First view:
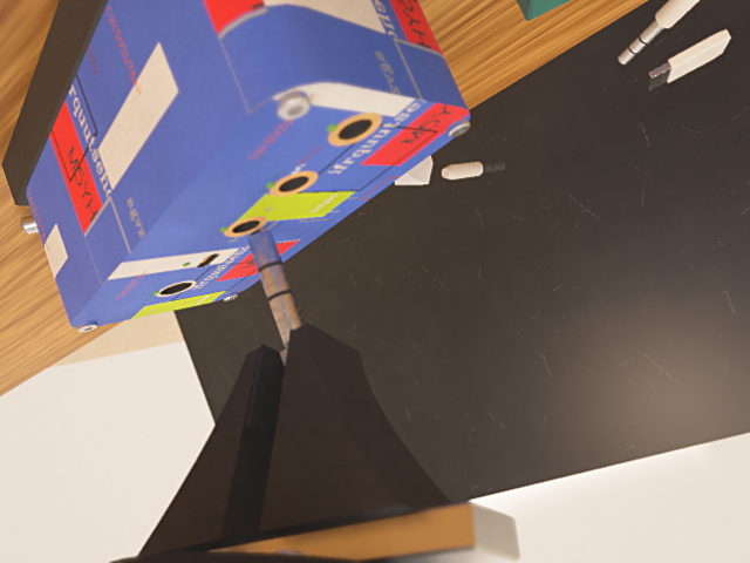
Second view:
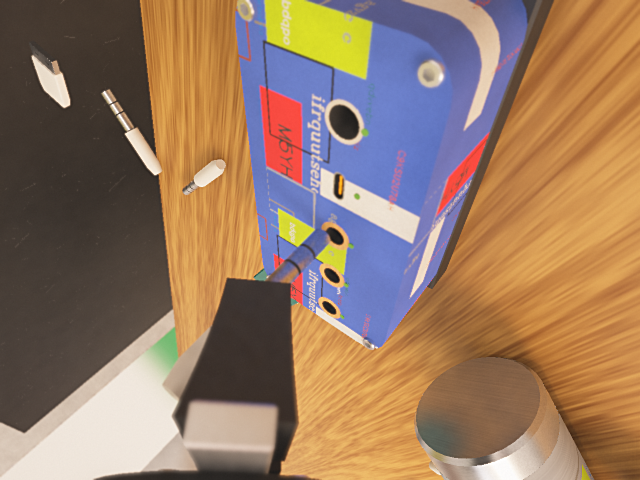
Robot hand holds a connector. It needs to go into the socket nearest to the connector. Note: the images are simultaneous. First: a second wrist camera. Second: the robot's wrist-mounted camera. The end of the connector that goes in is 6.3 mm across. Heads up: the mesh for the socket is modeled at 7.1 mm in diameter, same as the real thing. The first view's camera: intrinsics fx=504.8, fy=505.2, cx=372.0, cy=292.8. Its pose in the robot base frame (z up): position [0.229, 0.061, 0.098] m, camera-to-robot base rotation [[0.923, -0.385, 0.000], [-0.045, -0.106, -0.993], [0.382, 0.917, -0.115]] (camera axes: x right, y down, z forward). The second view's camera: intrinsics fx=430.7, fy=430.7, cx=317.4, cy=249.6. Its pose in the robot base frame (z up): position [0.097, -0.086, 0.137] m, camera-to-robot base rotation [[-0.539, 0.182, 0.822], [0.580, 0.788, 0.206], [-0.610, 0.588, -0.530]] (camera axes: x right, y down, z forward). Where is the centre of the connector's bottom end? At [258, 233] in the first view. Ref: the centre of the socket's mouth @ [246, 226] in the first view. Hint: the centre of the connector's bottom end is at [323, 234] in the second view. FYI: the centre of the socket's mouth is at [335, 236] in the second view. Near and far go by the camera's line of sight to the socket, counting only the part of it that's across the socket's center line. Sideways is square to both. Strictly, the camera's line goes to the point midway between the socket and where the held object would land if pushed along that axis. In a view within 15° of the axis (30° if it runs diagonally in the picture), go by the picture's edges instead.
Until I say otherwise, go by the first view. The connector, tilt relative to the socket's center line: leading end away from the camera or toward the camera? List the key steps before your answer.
If it were straight, the connector would be seen about 72° from end-on
It's seen about 71° from end-on
Its tail end leans 72 - 71 = 1° toward the camera, so its leading end points away from the camera
=> Away
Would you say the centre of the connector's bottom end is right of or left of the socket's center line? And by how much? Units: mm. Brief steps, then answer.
Leading end at [258, 233], socket at [246, 226]
Gap along the axis ≈ 1.9 mm
Pushed straight in, it lands at [255, 226]
Its miss has a component of 9.1 px right
Scale that way ≈ 4.12 px/mm
Offset = 9.1 / 4.12 = 2.2 mm
=> Right, 2.2 mm
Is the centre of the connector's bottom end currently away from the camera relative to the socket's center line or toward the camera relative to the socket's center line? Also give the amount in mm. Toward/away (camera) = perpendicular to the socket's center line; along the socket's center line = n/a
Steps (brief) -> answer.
The first view: leading end at [258, 233], socket at [246, 226]
The second view: leading end at [323, 234], socket at [335, 236]
Let g be the gap along the axis, d the offset away from the first view's camera, and s the offset to the right in the first view
s ≈ 2.2 mm
In the first view it looks 2.5 mm out along the axis: 0.95 g + 0.32 d = 2.5
In the second view it looks -2.8 mm across the axis (down is positive): -0.91 d - 0.41 s = -2.8
Solving: g = 1.9 mm, d = 2.1 mm
=> Away, 2.1 mm
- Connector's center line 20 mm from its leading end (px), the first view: [285, 307]
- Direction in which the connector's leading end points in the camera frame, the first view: [-0.36, -0.92, 0.15]
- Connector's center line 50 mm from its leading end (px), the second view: [213, 349]
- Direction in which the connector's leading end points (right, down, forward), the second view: [0.58, -0.61, 0.54]
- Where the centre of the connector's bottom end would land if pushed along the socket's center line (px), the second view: [327, 231]
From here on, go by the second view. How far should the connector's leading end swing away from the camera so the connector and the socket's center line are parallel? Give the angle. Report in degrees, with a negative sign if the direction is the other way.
-1
